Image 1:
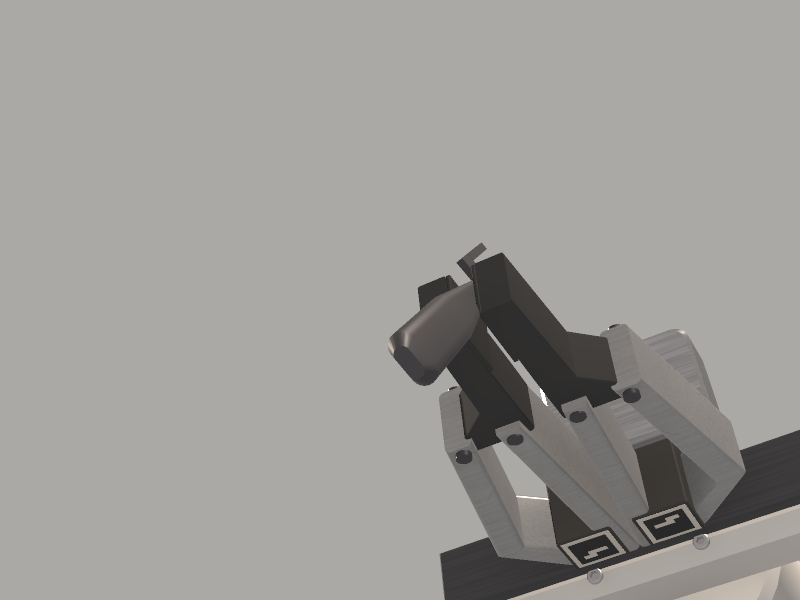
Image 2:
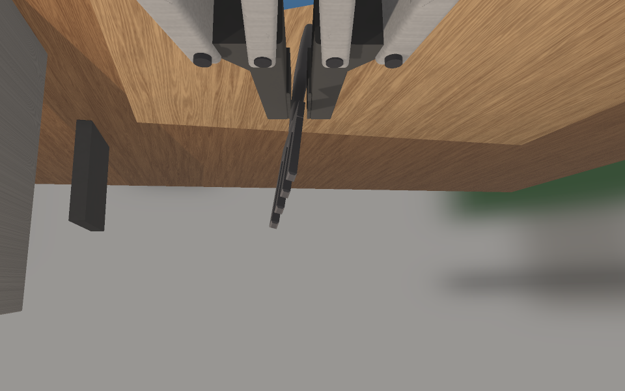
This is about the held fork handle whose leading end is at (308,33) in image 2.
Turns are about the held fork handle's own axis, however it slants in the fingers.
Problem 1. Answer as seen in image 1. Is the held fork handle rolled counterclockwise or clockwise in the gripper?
counterclockwise
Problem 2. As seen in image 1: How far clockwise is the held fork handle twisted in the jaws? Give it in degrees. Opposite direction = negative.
-17.1
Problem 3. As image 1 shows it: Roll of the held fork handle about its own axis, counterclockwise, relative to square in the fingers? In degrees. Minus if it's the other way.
17.1
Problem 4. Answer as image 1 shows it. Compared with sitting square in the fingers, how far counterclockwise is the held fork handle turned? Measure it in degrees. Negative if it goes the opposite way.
17.1
